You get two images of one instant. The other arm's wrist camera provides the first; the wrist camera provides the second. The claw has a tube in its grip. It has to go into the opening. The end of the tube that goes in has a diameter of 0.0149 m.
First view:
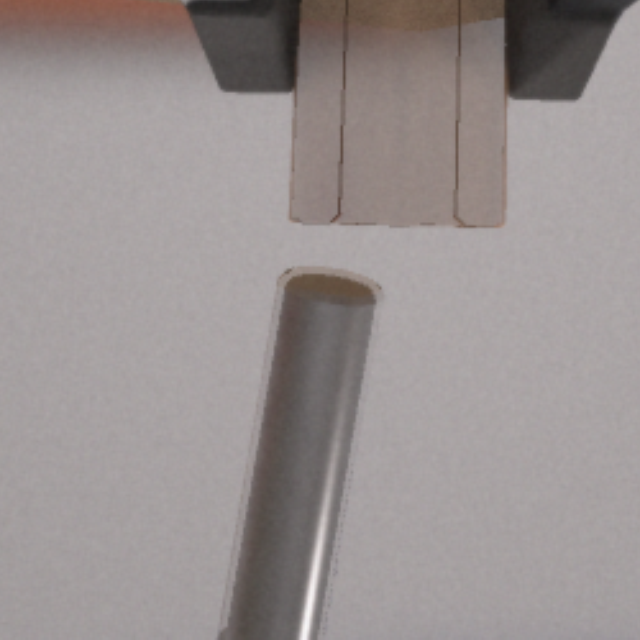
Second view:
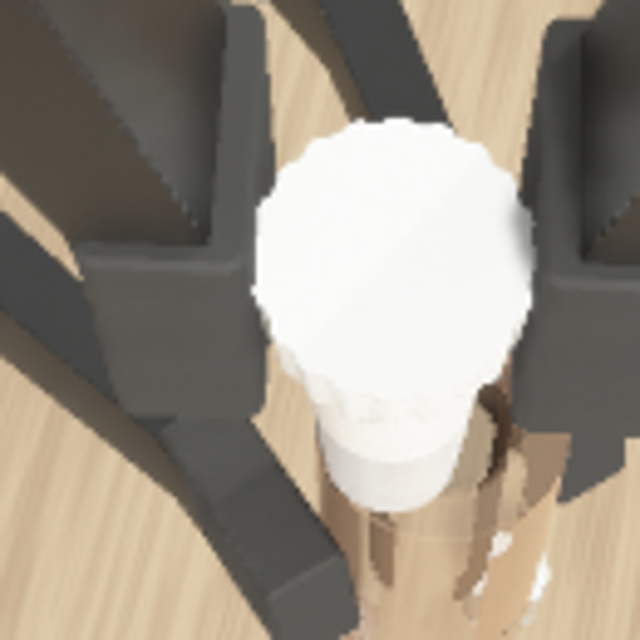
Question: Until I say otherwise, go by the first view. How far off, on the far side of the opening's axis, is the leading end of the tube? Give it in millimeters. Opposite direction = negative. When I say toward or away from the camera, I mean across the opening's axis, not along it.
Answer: 2
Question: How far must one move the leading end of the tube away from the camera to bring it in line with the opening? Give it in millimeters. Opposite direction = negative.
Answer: -2
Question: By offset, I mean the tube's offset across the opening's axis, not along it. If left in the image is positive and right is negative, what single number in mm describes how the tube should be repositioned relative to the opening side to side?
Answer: -9 mm
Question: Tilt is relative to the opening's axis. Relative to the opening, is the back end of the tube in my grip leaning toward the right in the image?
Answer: No
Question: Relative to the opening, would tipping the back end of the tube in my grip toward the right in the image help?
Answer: Yes
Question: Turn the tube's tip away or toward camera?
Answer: away
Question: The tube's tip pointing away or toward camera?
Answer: toward
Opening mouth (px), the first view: (397, 224)
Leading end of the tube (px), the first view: (332, 280)
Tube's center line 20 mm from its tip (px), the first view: (308, 422)
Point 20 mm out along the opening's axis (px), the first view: (393, 376)
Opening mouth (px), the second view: (443, 418)
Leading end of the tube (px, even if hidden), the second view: (390, 446)
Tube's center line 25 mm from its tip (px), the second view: (391, 417)
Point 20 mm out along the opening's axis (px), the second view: (450, 349)
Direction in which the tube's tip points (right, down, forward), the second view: [0.00, 0.20, 0.98]
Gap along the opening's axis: 8 mm
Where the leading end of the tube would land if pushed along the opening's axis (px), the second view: (389, 470)
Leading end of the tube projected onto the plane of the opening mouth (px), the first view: (334, 223)
